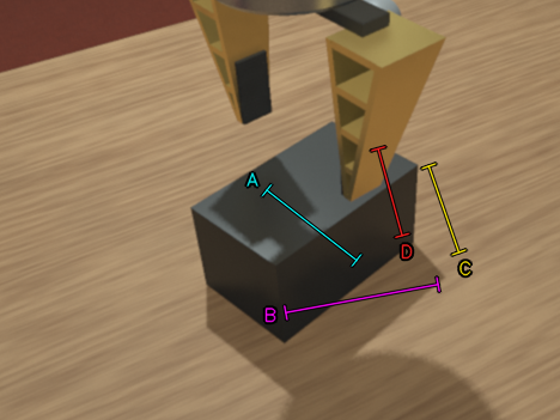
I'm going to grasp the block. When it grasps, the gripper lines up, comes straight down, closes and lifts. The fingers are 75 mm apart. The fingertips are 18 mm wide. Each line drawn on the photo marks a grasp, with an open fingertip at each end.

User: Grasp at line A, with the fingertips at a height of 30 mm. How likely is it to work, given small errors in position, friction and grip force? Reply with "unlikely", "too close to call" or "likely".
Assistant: likely
